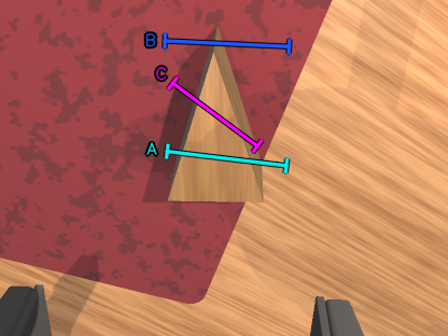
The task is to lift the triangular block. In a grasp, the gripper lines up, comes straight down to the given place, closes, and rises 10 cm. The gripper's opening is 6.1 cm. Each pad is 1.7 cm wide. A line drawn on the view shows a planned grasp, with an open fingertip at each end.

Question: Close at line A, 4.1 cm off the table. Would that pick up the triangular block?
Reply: No
